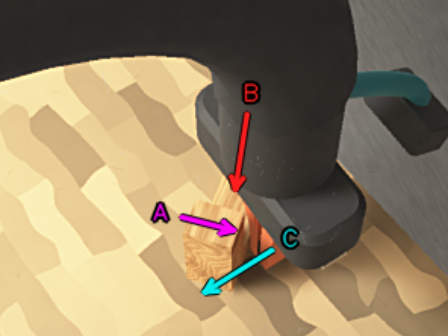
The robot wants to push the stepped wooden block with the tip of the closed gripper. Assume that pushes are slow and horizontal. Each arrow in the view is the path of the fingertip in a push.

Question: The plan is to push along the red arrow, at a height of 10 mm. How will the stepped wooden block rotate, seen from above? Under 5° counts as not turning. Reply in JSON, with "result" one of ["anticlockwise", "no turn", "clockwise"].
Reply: {"result": "no turn"}
